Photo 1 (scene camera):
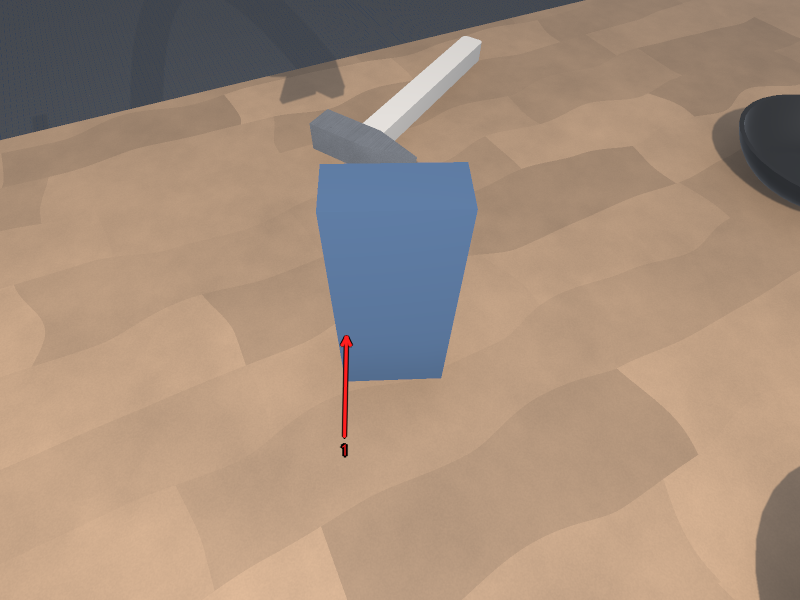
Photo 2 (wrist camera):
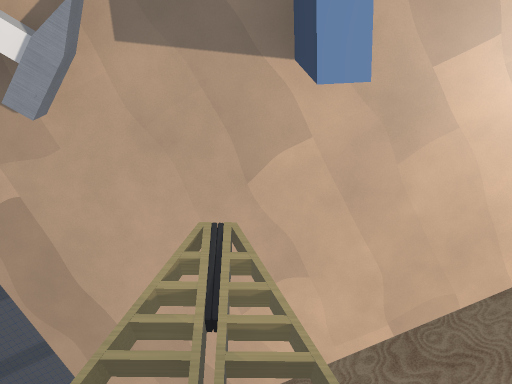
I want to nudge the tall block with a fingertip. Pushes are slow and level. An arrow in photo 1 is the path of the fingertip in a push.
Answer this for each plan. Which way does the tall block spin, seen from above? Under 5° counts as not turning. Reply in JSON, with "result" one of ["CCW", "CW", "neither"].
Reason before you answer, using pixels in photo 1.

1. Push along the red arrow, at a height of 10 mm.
Center of mass: [393, 294]
Path: [344, 436] to [346, 337]
Looking along the push, its line passes 23 mm left of the center of mass.
Pushing on the left turns it clockwise.
Answer: {"result": "CW"}
